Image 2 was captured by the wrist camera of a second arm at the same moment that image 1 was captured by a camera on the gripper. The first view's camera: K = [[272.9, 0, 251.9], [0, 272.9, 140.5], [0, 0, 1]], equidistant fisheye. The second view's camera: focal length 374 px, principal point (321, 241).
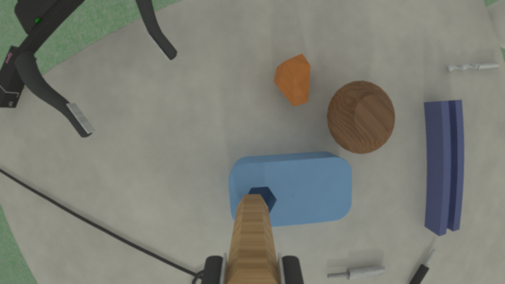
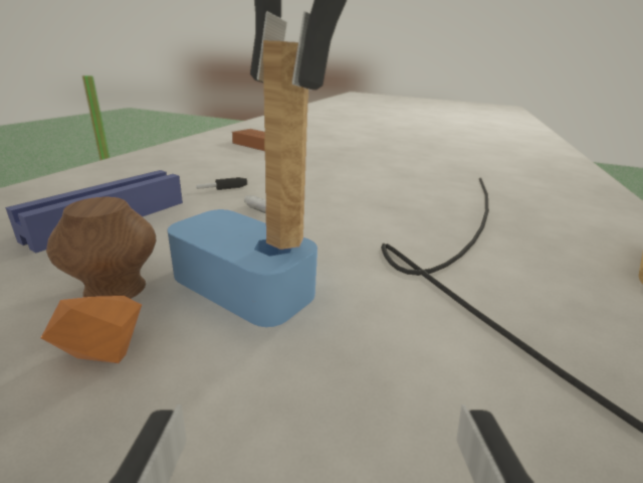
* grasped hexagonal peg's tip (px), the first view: (252, 206)
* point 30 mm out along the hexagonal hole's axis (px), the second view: (273, 189)

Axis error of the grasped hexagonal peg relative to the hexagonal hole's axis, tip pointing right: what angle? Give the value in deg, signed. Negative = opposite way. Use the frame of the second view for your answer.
0
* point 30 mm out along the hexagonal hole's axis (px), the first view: (262, 217)
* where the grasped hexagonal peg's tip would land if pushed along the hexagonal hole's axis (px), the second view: (285, 247)
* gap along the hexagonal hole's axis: 4.2 mm
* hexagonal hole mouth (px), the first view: (260, 200)
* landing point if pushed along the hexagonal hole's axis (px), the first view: (252, 204)
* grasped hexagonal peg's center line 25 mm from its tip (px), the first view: (252, 221)

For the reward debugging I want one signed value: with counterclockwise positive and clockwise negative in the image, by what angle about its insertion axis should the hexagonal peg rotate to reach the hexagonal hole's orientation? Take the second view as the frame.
4°
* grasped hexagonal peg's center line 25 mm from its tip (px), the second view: (285, 192)
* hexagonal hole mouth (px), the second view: (274, 246)

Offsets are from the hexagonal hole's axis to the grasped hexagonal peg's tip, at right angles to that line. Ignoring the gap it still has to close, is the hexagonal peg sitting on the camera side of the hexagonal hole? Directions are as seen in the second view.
Yes
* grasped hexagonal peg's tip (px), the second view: (285, 240)

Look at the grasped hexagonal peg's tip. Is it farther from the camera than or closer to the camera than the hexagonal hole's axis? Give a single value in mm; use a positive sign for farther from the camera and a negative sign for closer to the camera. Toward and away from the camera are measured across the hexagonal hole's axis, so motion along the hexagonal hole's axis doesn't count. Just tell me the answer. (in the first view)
2.4
